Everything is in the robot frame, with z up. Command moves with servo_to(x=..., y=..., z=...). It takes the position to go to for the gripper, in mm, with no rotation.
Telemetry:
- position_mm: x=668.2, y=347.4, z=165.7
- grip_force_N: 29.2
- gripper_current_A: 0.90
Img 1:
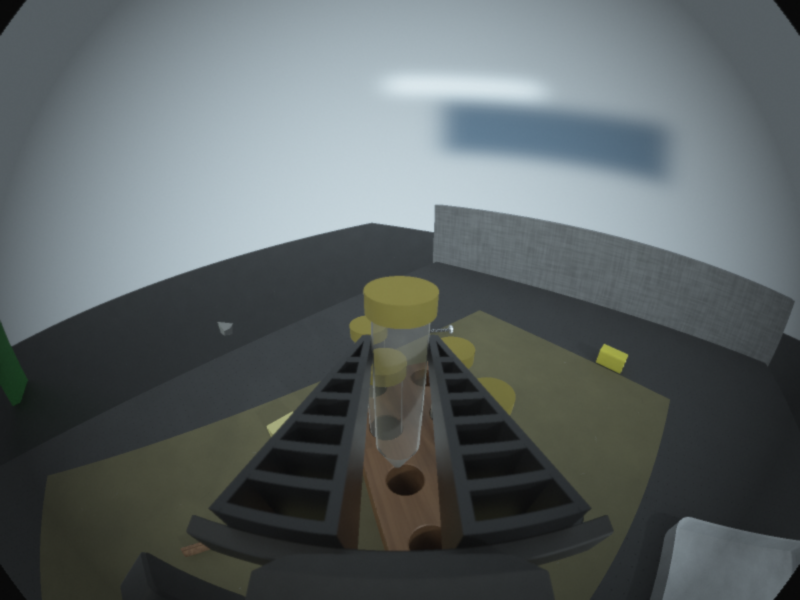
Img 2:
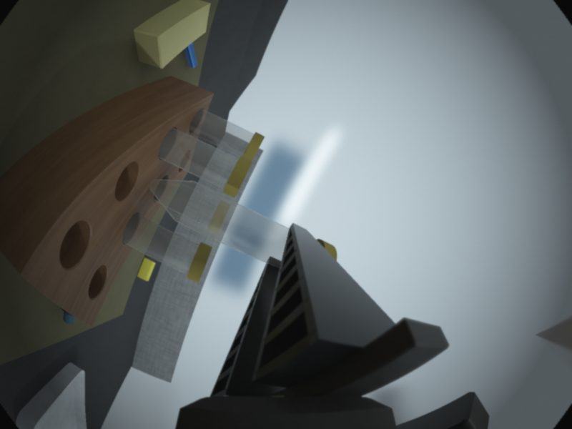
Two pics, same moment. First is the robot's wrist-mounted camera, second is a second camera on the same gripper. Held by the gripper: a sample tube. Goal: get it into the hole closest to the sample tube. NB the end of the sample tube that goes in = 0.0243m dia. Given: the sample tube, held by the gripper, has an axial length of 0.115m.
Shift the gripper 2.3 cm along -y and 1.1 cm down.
servo_to(x=668.2, y=324.4, z=154.7)
